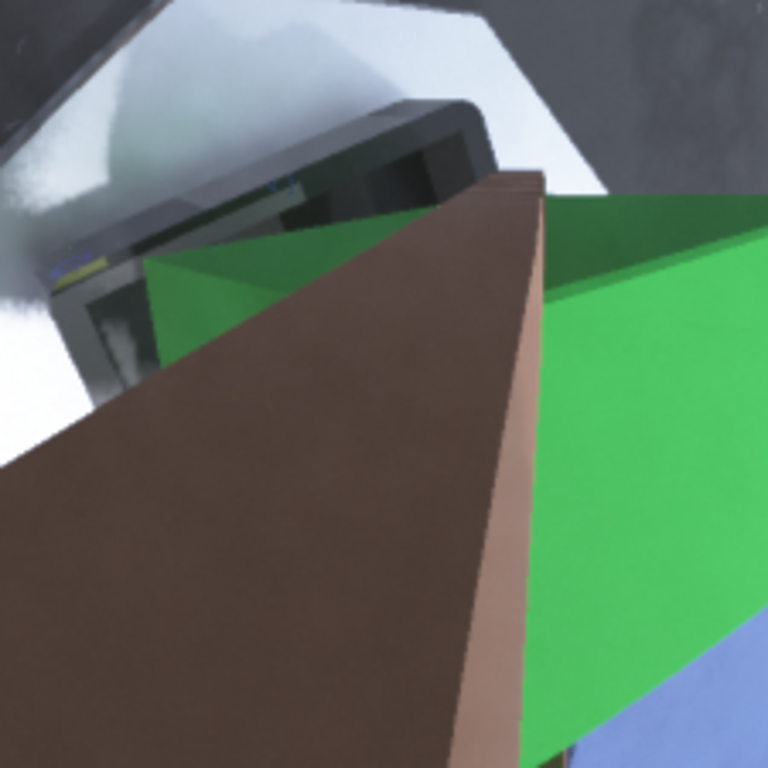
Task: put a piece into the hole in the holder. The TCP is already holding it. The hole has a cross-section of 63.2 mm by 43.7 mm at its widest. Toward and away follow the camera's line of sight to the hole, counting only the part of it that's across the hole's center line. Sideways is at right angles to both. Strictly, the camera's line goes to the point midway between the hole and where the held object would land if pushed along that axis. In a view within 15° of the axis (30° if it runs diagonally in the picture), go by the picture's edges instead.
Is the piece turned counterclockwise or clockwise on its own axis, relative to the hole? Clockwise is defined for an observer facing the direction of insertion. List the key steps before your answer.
Across its leading end, its midline runs from (341, 227) to (380, 481)
Matched to the hole, that would run from (311, 238) to (407, 466)
So it's rolled about 15° clockwise
Final answer: clockwise
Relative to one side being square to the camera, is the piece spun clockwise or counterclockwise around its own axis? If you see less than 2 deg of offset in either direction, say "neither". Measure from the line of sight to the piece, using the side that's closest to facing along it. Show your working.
Across its leading end, its midline runs from (341, 227) to (380, 481)
Square to the camera, that would run from (396, 233) to (325, 485)
So it's rolled about 28° counterclockwise
Final answer: counterclockwise
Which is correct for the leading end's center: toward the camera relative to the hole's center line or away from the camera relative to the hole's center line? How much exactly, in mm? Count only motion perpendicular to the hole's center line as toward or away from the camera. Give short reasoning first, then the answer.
Leading end at (360, 359), hole at (336, 344)
Gap along the axis ≈ 8.0 mm
Pushed straight in, it lands at (336, 346)
Its miss has a component of 1.3 px away from the camera
Scale that way ≈ 5.94 px/mm
Offset = 1.3 / 5.94 = 0.2 mm
Final answer: away, 0.2 mm
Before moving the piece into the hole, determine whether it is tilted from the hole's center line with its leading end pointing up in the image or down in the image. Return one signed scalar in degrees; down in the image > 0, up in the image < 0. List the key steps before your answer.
Leading end at (360, 359)
50 mm back along its center line: (614, 428)
If it were straight, that would be at (584, 474)
The difference has a component of 54.5 px up in the image
At about 9.9 px/mm, that's 54.5 / 9.9 = 5.5 mm
Its rear end leans asin(5.5 / 50) = 6° that way, so its leading end points down in the image
Final answer: 6
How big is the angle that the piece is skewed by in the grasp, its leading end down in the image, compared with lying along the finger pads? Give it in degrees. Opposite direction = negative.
7
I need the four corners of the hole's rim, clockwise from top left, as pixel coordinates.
(84, 304), (461, 130), (536, 368), (216, 563)
